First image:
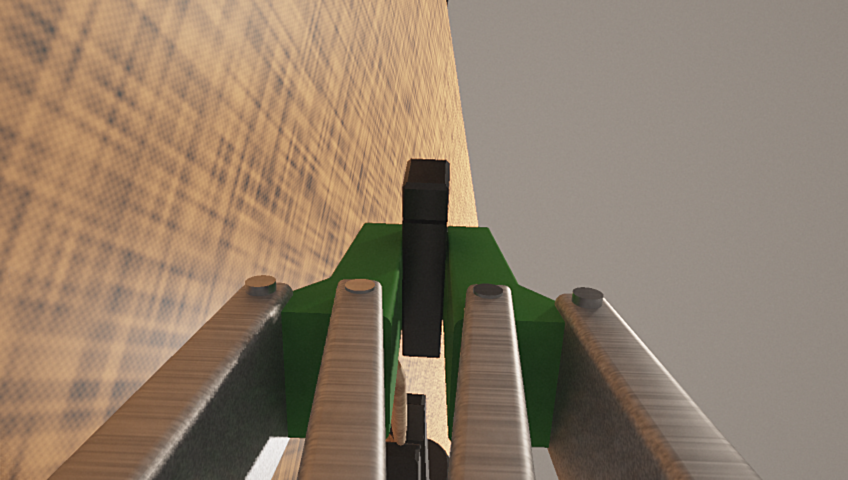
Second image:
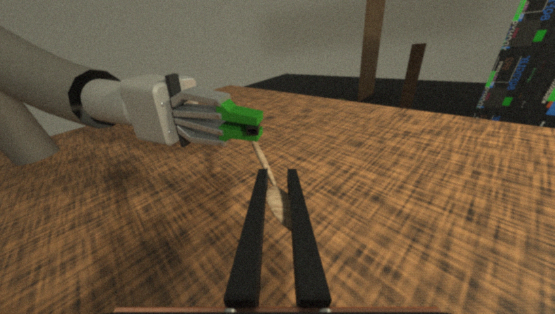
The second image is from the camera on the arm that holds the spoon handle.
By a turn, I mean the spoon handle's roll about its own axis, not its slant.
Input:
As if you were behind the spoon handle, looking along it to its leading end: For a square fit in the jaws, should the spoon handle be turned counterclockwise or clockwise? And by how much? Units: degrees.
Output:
32° counterclockwise

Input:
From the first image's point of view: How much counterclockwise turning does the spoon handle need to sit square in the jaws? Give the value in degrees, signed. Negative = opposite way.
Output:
-32

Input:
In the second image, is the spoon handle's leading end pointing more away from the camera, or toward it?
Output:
Away
